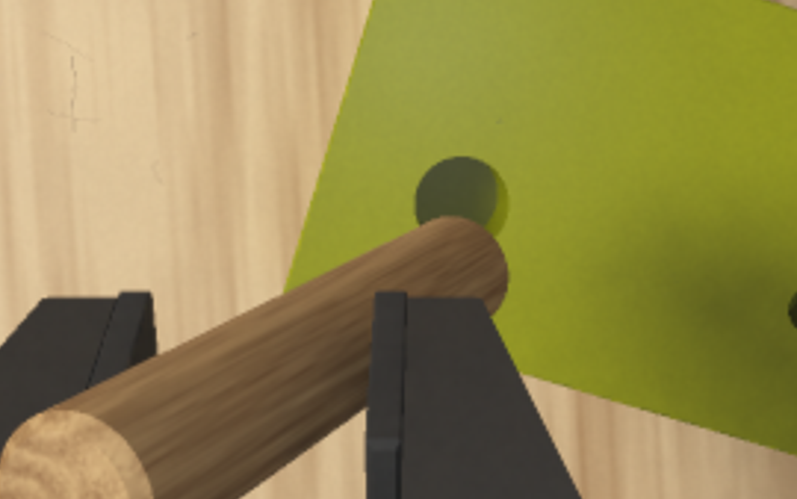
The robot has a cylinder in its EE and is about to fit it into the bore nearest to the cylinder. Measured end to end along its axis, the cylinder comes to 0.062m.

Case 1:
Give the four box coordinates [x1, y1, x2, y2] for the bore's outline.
[414, 156, 509, 251]
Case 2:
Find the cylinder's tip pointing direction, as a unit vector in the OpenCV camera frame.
[0.37, -0.11, 0.92]
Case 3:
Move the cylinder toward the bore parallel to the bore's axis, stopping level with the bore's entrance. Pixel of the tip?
[438, 229]
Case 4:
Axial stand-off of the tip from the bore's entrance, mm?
Hard to tell when looking along the axis: roughly 34 to 53 mm. A side view would help.
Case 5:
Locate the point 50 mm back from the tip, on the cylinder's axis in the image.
[177, 439]
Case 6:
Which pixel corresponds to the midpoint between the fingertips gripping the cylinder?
[266, 333]
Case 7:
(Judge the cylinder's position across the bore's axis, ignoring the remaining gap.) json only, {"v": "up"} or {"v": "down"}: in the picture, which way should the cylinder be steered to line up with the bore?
{"v": "up"}
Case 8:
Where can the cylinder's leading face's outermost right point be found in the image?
[502, 275]
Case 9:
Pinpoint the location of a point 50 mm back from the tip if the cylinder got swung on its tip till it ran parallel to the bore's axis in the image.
[508, 374]
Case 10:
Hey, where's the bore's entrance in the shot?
[461, 204]
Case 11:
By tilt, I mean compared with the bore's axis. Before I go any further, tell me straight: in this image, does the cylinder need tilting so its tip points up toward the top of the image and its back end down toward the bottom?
No
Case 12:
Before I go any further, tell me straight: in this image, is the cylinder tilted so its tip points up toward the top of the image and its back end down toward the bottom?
Yes
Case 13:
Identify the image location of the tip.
[458, 270]
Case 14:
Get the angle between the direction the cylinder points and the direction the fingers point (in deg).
29 deg
